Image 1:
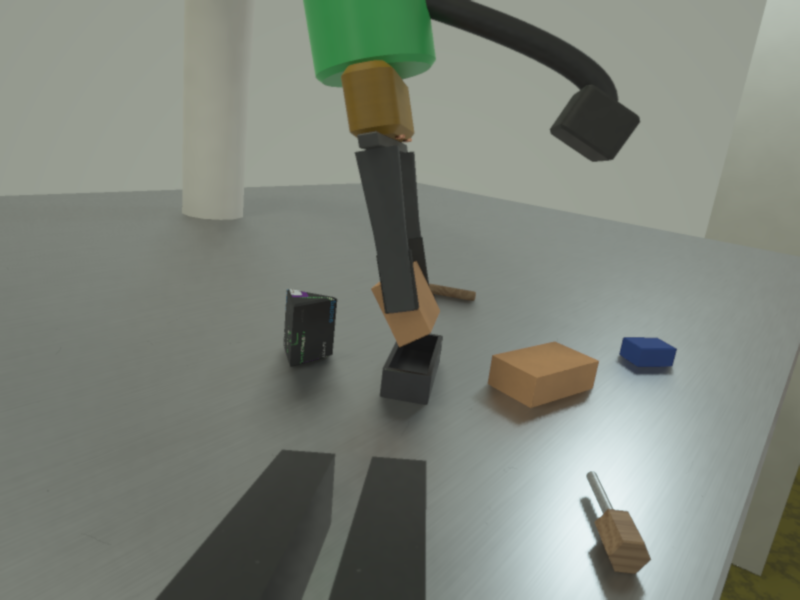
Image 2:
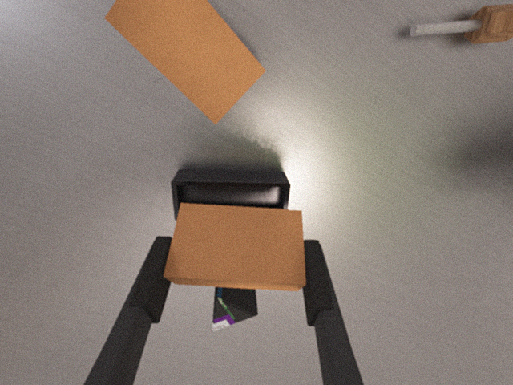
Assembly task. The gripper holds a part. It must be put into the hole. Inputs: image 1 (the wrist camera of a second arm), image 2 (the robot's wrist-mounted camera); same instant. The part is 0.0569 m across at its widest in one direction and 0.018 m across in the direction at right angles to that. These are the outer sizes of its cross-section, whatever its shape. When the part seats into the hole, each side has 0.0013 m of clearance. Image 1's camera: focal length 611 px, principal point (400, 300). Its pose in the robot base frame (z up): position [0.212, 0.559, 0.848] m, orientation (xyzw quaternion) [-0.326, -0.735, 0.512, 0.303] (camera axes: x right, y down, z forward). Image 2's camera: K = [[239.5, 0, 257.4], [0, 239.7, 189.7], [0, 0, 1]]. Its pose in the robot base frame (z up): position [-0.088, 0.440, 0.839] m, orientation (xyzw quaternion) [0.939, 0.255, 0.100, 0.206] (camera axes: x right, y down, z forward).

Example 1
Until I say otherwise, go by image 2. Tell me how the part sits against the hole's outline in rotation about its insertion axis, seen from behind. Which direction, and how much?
Counterclockwise, 1.9 degrees

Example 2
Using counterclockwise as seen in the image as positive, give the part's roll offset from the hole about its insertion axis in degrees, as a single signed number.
1.9
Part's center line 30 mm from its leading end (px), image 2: (236, 277)

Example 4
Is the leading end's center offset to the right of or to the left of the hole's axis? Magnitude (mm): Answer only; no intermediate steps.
Right, 5.1 mm

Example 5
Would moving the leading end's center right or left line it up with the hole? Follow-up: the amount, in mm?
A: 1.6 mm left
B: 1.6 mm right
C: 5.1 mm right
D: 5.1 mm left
D
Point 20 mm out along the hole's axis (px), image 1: (419, 317)
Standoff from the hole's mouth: 15.9 mm
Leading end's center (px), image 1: (421, 327)
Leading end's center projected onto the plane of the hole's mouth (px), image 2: (241, 199)
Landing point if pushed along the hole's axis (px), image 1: (417, 354)
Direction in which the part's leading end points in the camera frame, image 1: [0.44, 0.90, 0.09]
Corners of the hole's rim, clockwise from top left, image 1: (405, 330), (438, 336), (426, 373), (388, 367)

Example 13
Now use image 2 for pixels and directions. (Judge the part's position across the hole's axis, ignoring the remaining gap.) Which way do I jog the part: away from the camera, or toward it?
away

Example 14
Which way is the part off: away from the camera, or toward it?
toward
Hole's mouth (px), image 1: (415, 350)
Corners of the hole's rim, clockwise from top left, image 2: (176, 185), (286, 187), (282, 218), (179, 218)
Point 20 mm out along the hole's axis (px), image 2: (231, 222)
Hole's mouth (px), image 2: (232, 202)
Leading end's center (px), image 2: (241, 214)

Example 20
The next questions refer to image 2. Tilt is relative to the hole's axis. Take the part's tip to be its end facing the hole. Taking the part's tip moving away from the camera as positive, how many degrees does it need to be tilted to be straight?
33.5°

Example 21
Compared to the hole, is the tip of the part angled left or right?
Right.

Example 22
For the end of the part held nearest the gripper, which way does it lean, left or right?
left
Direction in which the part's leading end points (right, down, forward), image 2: [0.05, -0.86, 0.51]

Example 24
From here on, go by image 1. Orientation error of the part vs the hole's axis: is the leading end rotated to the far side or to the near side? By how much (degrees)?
Near side, 9.2°

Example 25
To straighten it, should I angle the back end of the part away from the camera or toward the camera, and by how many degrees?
Toward the camera, 9.2 degrees
